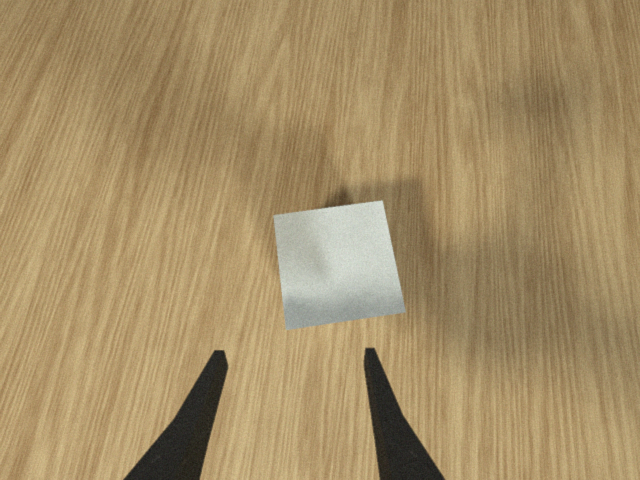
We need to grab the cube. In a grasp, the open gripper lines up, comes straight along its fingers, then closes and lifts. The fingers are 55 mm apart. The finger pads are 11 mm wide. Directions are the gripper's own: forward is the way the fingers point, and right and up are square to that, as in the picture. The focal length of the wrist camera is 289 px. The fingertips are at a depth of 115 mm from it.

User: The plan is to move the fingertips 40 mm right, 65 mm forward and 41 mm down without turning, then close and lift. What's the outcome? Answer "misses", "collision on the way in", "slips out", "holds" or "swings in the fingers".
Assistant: collision on the way in

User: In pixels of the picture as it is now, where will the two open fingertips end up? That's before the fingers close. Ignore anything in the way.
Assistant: (323, 313) and (406, 311)

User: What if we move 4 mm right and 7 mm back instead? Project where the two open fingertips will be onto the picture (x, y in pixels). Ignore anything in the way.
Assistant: (230, 374) and (376, 372)

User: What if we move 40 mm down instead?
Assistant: (241, 412) and (358, 410)

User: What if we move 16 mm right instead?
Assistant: (267, 356) and (404, 354)

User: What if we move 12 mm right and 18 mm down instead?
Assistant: (261, 384) and (388, 381)

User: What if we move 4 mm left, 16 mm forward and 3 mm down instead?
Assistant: (227, 331) and (349, 329)

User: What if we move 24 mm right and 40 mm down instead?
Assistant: (292, 412) and (409, 410)

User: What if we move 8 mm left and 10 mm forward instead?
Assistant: (213, 338) and (341, 336)
